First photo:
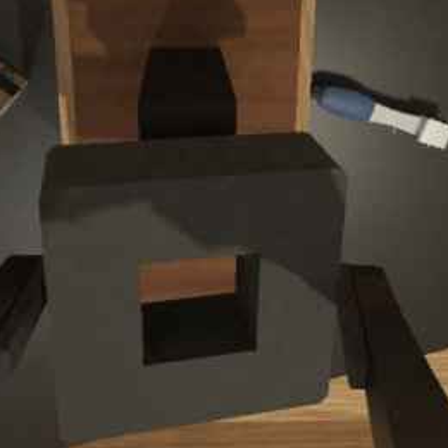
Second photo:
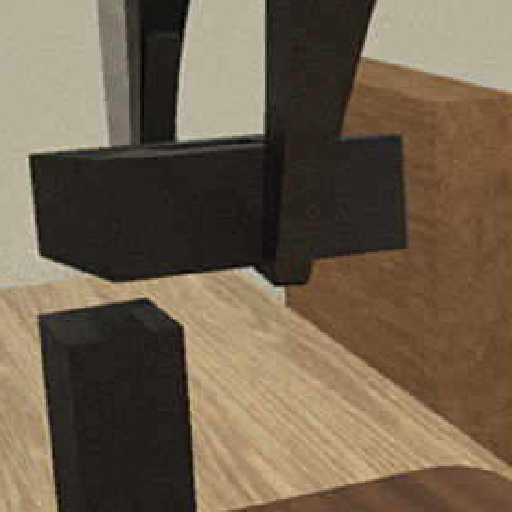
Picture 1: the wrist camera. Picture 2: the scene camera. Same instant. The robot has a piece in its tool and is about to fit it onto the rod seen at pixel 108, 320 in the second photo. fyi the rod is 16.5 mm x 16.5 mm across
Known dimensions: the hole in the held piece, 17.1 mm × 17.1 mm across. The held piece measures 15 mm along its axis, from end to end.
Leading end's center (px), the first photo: (186, 254)
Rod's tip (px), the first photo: (187, 147)
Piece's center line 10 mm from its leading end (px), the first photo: (195, 289)
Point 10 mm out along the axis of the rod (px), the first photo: (188, 169)
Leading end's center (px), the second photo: (214, 252)
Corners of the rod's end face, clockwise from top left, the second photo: (36, 314), (146, 297), (184, 326), (66, 346)
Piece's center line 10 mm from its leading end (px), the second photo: (209, 181)
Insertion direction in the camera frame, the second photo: [0.05, 0.95, 0.31]
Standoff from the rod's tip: 7.7 mm
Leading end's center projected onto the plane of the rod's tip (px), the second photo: (217, 303)
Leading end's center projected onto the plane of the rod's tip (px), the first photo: (185, 232)
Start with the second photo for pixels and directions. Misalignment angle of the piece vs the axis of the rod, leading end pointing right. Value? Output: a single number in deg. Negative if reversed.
0
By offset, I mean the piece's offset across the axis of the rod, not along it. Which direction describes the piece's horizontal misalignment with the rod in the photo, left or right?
Right
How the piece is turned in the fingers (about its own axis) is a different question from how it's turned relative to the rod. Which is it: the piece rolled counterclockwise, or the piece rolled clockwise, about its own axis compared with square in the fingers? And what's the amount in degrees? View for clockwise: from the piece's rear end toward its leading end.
0°
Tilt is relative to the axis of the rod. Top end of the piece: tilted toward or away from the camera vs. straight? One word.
away
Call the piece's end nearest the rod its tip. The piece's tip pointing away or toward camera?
toward
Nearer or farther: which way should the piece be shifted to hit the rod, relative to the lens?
Nearer
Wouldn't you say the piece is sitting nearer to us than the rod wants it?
No
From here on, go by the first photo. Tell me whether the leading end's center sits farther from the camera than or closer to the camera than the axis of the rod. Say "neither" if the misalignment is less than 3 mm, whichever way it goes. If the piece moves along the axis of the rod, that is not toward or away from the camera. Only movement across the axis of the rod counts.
Farther
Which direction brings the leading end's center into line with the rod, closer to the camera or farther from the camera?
Closer
